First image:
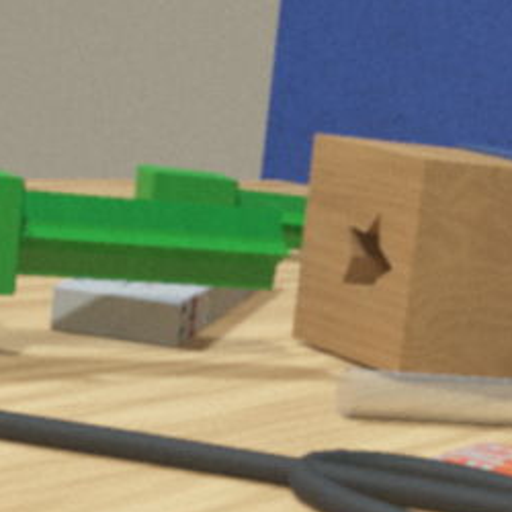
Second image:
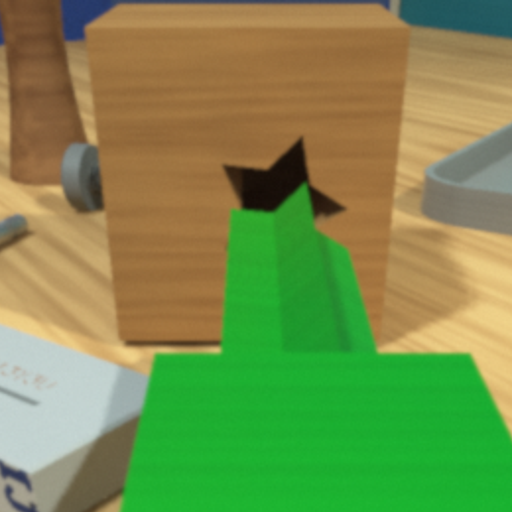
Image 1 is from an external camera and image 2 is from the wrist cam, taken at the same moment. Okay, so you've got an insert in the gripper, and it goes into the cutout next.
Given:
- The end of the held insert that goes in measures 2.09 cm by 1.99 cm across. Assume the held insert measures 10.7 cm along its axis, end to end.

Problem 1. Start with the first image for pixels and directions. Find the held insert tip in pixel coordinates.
(270, 248)
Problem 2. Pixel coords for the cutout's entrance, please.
(366, 260)
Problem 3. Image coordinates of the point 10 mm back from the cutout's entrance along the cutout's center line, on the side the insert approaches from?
(334, 258)
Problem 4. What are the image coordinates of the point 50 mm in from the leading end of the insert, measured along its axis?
(92, 235)
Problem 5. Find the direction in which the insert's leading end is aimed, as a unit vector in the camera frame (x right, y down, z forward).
[0.80, -0.01, 0.60]
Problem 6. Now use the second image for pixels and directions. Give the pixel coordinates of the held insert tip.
(283, 249)
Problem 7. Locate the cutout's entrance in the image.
(278, 209)
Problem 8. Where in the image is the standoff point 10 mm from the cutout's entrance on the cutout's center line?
(280, 223)
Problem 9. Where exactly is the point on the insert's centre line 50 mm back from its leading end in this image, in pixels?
(295, 376)
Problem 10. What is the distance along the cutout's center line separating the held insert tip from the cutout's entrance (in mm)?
29.5 mm
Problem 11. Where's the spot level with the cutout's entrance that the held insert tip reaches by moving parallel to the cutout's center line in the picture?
(279, 202)
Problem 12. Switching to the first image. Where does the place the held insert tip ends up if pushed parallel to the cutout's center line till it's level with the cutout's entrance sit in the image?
(367, 255)
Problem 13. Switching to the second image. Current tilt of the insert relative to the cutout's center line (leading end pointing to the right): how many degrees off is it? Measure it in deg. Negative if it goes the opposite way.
0
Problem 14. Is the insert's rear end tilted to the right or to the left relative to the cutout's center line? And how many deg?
0°
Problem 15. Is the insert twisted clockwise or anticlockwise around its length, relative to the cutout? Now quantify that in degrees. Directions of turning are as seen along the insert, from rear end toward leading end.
0°
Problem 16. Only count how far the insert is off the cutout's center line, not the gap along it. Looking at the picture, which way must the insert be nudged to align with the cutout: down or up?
Down
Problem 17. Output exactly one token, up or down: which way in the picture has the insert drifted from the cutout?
up
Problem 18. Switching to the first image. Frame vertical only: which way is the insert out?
Toward the top
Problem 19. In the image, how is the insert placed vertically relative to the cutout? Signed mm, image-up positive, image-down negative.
+1.3 mm
